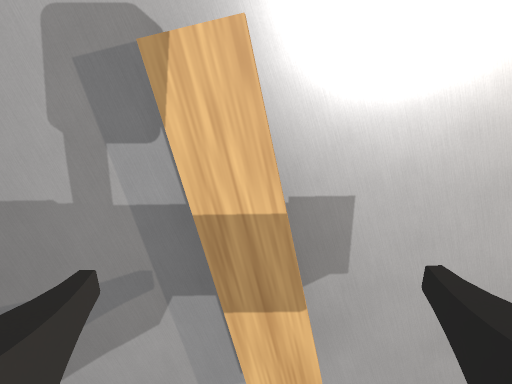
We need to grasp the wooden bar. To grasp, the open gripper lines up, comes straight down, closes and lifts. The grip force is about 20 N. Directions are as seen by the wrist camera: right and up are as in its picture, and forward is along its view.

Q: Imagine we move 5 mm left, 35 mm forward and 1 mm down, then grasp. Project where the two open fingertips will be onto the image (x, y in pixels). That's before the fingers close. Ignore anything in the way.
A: (122, 261) and (367, 258)

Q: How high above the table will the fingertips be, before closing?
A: 21 mm

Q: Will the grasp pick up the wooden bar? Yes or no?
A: No

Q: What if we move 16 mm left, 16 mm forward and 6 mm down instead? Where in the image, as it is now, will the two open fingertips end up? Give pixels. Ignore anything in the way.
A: (68, 288) and (351, 284)

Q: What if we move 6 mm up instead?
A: (98, 259) and (423, 254)
